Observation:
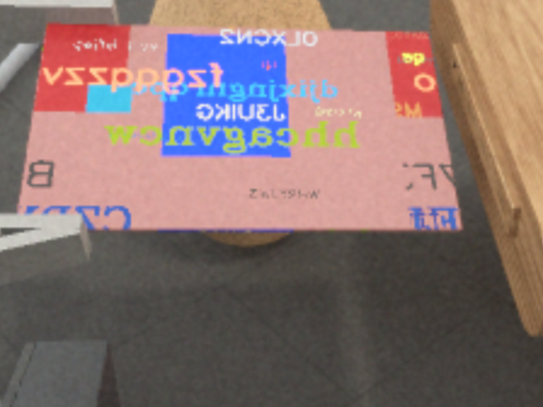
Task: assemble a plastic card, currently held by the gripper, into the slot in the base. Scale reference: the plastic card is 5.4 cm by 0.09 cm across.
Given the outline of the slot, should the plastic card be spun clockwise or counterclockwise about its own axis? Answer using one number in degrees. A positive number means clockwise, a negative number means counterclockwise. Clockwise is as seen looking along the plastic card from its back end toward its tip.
-16
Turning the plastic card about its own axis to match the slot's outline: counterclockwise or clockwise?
Counterclockwise
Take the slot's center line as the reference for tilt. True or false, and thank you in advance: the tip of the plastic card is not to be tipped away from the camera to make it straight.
True
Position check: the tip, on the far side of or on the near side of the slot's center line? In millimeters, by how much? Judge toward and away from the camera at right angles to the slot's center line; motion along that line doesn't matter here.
Can't tell exactly from this view: probably between 1.0 mm to the far side and 11.0 mm to the far side. A closer look or another angle would help.
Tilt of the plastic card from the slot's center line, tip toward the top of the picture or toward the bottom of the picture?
Down
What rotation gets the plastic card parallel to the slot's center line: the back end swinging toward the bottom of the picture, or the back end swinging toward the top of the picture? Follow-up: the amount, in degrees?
3° down
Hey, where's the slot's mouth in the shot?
(477, 130)
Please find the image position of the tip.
(444, 124)
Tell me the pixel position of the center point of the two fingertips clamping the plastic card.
(102, 118)
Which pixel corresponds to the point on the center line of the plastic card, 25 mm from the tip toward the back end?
(328, 123)
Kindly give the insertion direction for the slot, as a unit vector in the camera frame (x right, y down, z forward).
[1.00, -0.05, 0.07]
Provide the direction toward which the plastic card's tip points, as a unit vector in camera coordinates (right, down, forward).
[0.99, 0.01, 0.12]
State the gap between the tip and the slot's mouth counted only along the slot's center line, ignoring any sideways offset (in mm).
6.5
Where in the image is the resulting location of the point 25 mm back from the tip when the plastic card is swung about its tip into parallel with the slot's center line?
(327, 130)
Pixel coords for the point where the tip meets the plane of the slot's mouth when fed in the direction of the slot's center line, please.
(474, 123)
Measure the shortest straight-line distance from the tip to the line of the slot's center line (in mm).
3.2
